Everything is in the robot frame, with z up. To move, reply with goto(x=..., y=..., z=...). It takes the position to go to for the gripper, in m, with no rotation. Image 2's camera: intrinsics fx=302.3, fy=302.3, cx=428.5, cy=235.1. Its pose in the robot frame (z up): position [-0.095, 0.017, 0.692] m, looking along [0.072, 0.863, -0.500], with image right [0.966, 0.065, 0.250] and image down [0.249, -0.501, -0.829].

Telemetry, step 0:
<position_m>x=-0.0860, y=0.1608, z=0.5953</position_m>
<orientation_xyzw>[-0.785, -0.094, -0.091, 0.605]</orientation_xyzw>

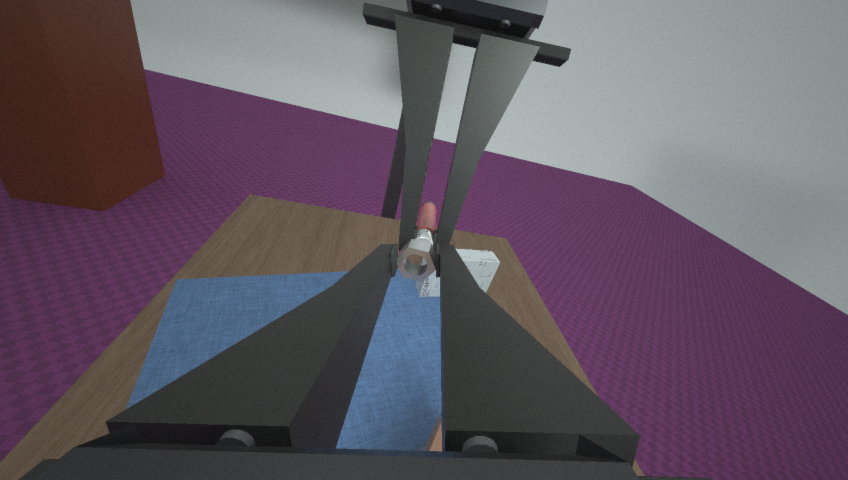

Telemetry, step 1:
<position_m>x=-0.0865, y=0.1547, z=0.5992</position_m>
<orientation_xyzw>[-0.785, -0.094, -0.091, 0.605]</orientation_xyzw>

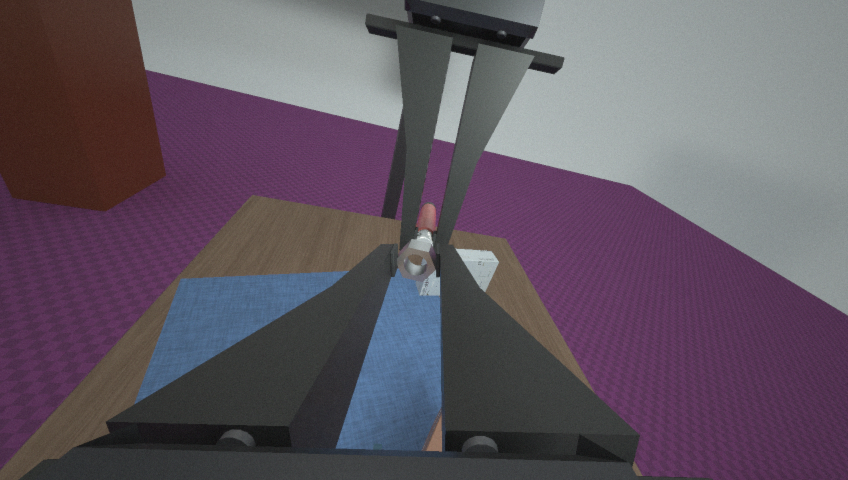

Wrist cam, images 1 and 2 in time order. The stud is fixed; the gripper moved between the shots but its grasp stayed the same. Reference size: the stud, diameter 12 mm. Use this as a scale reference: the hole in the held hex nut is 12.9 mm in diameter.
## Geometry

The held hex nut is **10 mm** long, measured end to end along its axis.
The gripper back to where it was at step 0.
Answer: goto(x=-0.0860, y=0.1608, z=0.5953)
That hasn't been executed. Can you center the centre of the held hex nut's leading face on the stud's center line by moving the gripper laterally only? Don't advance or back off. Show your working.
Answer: Now at x=-0.0865, y=0.1547, z=0.5992
Move by x=0.0012, y=0.0006, z=0.0024
x: -0.0865 + 0.0012 = -0.0853
y: 0.1547 + 0.0006 = 0.1553
z: 0.5992 + 0.0024 = 0.6016
Answer: goto(x=-0.0853, y=0.1553, z=0.6016)
